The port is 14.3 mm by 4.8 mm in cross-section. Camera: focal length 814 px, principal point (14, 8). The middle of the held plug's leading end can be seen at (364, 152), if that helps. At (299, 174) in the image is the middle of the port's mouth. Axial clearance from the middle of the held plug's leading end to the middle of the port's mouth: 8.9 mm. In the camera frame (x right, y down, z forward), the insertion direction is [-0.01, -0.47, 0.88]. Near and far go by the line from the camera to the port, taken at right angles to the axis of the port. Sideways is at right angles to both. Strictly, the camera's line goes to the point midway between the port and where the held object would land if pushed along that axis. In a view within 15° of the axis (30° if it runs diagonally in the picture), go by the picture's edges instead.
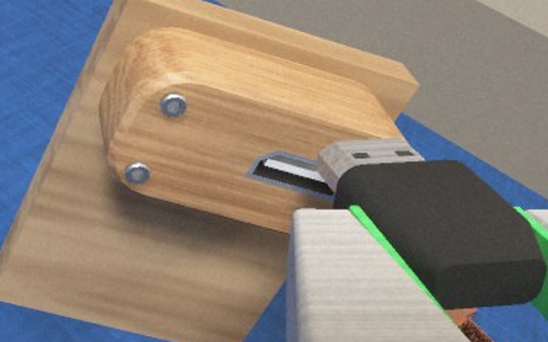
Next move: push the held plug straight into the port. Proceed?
No. Tilt the held plug's tail end 8° left and 3° to the far side, pivoting on its tip. Twist it 18° clockwise, as seen from its tail end. Shift the held plug 0.98 cm left and 0.73 cm to the far side. Then push it straight in.
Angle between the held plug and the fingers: 8°
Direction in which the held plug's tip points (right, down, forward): [-0.10, -0.37, 0.92]
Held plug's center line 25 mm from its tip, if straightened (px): (448, 288)
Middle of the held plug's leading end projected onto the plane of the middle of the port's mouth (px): (341, 115)
